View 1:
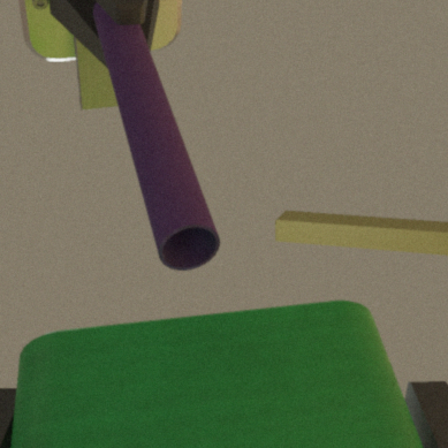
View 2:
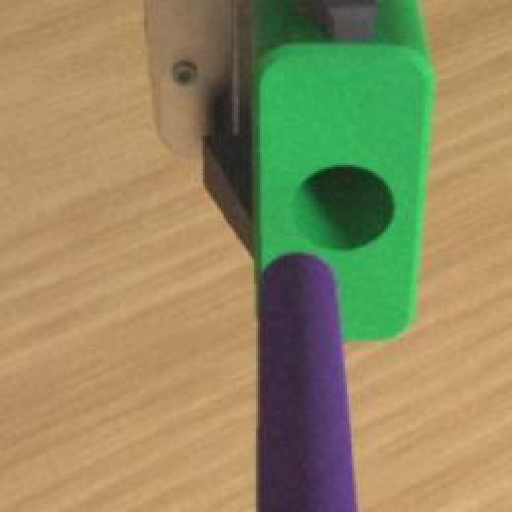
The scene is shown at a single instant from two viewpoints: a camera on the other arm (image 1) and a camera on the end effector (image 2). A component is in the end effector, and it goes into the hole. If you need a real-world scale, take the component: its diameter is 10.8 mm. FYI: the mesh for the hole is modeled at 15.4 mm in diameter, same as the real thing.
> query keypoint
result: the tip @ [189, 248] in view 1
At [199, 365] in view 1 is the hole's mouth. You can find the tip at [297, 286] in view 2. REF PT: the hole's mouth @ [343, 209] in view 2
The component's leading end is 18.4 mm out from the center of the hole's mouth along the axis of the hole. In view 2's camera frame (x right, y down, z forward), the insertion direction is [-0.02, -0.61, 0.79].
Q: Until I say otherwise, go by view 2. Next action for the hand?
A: Tilt the component's tail end 6.8 degrees away from the camera, pivoting on its tip. Shift the component 7.1 mm right. Then guide it straight in.
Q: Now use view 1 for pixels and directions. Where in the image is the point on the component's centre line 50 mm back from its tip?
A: [139, 91]
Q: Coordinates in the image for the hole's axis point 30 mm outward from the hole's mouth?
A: [180, 230]
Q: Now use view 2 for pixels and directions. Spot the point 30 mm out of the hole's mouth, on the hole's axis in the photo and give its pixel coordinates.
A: [352, 336]
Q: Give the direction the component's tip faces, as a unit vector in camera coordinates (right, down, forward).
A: [-0.03, -0.51, 0.86]
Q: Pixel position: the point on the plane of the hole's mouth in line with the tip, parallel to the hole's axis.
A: [295, 211]
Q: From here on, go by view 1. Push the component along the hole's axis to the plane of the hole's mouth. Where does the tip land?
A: [202, 336]
